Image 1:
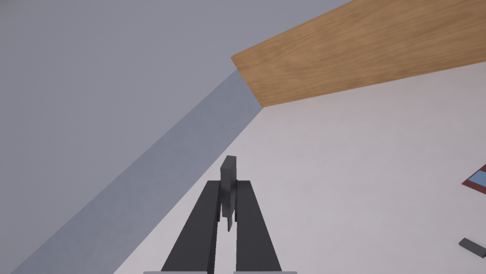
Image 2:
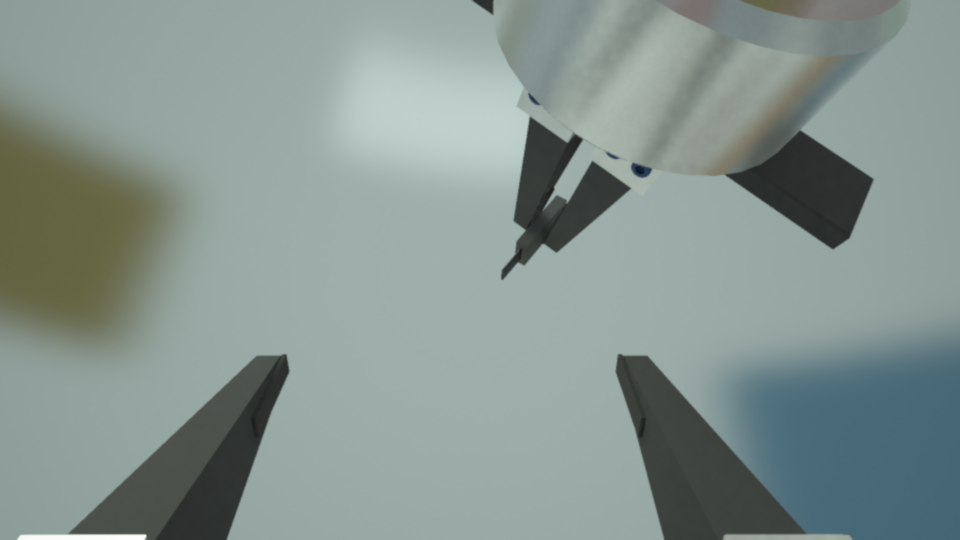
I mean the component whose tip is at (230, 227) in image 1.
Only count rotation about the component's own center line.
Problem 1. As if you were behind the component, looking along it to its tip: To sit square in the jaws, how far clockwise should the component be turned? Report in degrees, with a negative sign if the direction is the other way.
-14
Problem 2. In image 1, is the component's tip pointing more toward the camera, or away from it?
Away
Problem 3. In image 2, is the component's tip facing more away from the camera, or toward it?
Toward
